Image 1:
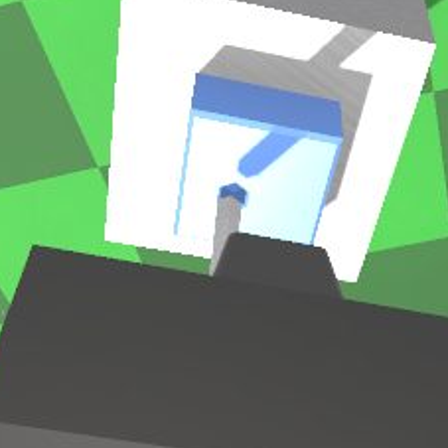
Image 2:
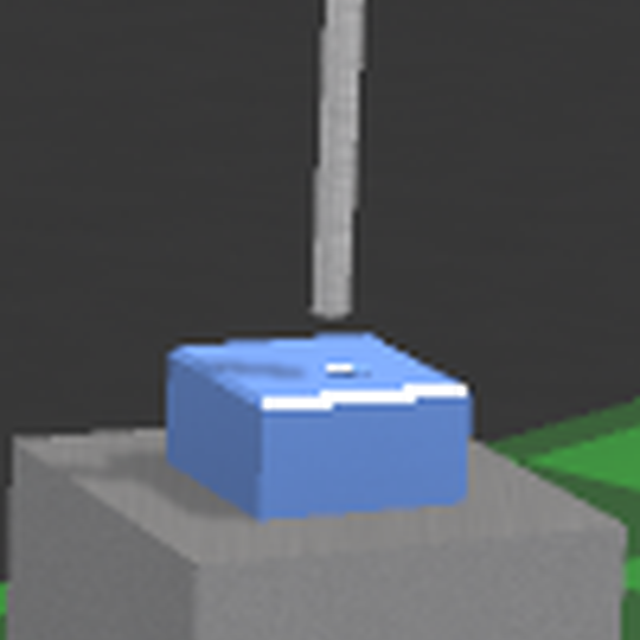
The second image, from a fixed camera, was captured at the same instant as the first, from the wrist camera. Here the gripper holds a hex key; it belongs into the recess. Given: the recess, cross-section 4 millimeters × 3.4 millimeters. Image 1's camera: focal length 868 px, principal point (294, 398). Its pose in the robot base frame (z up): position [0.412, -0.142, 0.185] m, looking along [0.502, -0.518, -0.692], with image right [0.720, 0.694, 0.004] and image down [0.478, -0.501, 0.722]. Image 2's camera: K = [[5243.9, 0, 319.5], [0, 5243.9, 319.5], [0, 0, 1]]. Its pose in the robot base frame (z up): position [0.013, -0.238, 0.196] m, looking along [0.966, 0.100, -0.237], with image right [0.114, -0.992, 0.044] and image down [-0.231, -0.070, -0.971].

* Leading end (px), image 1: (228, 206)
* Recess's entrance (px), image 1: (233, 197)
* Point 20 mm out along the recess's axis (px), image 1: (225, 290)
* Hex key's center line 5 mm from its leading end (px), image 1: (226, 228)
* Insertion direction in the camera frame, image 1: [0.00, -0.72, 0.69]
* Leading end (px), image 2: (330, 313)
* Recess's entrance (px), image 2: (346, 372)
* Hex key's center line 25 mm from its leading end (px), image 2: (343, 28)
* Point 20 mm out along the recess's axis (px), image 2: (357, 146)
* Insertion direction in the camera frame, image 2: [-0.04, 0.97, 0.24]
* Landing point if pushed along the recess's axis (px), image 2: (327, 375)
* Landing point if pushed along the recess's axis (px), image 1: (230, 182)

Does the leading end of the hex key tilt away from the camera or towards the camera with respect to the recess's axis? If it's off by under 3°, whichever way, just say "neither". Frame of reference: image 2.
neither

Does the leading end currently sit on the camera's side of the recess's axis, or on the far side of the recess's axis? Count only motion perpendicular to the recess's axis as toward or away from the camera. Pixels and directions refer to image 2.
Camera's side

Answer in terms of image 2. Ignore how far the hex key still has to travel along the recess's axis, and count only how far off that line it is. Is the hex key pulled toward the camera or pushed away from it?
pulled

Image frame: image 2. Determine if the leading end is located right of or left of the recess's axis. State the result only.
Left

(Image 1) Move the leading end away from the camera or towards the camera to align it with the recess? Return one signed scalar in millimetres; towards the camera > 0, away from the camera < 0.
-2
